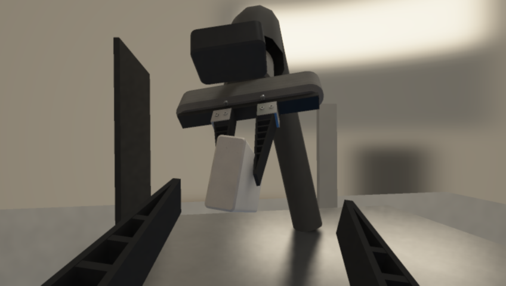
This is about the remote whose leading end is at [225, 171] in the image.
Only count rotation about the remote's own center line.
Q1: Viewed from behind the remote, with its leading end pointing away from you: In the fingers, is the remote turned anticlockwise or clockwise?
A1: anticlockwise
